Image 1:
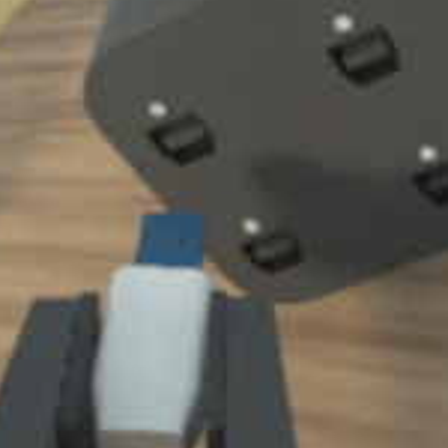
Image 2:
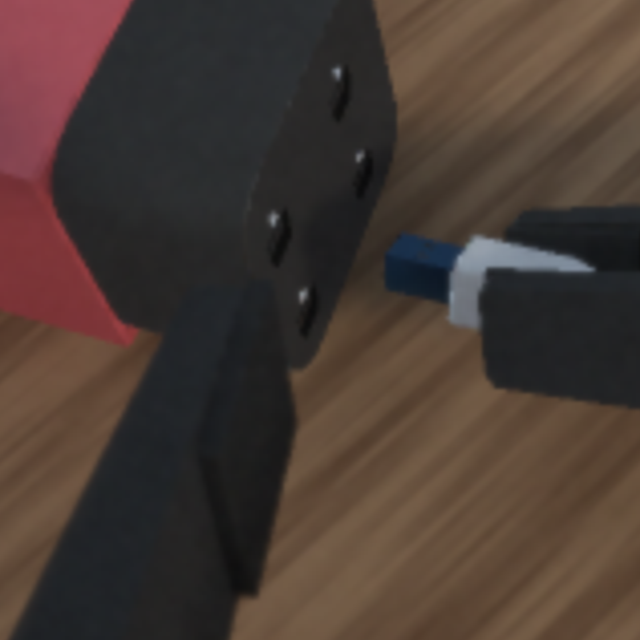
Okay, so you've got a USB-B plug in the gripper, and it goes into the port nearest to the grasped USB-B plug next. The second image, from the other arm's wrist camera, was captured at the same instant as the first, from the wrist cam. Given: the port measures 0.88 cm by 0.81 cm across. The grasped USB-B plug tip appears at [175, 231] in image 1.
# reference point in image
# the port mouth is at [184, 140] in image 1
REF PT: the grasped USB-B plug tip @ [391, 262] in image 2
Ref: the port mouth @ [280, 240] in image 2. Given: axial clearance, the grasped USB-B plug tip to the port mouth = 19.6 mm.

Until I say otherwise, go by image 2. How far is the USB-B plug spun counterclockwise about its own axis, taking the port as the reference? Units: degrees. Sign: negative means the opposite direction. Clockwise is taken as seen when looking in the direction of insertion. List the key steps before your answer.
Across its tip, its midline runs from [390, 281] to [392, 242]
Matched to the port, that would run from [394, 273] to [388, 251]
So it's rolled about 32° clockwise
Answer: -32
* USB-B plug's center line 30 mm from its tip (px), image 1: [146, 416]
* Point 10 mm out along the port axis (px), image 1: [176, 185]
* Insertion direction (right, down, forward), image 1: [0.03, -0.61, 0.79]
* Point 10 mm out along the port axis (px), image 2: [335, 253]
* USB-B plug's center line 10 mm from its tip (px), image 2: [449, 276]
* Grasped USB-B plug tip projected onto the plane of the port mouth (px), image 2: [282, 236]
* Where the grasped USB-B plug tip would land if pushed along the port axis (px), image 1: [190, 139]
